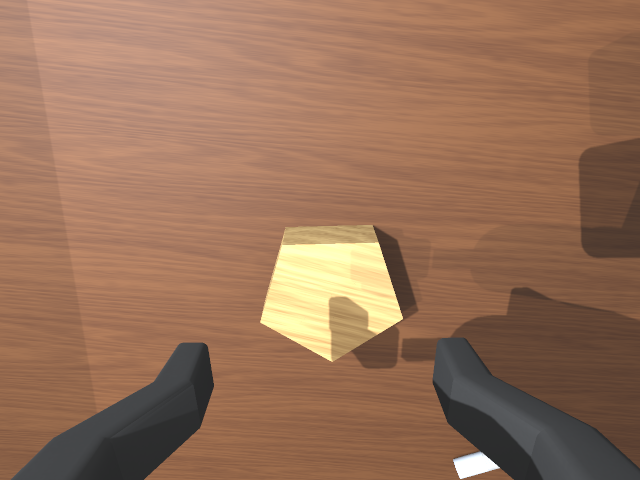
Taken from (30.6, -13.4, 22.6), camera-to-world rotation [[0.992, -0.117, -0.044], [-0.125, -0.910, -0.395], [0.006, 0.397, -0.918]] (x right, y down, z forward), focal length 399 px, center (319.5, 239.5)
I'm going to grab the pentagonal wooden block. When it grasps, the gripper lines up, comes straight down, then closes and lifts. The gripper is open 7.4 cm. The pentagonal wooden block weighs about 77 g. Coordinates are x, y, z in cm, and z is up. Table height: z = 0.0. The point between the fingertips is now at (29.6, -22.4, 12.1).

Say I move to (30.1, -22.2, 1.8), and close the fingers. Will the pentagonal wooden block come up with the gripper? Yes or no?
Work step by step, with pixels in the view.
Open fingertips: (264, 237) and (394, 235)
Their height above the table: 1.8 cm
Way in: clear.
The fingers overlap it by 0.9 cm from their tips.
Width at the pads: 5.7 cm
Once gripped, the pads press on it about 20° from head-on.
Weight: about 77 g
Center of mass: (330, 289), 3.3 cm horizontally from the middle of where it's gripped
The pads can hold that.
Answer: Yes
